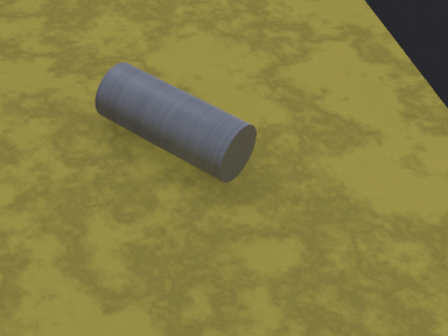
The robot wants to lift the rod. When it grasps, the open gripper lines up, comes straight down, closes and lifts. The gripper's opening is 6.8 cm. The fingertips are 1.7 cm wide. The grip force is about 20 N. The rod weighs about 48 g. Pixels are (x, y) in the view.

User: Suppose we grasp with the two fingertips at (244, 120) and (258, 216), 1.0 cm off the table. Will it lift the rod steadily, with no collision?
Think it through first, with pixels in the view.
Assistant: Way in: clear.
The fingers overlap it by 2.0 cm from their tips.
They meet a corner or a slope.
That's too steep for friction to hold.
Answer: No.
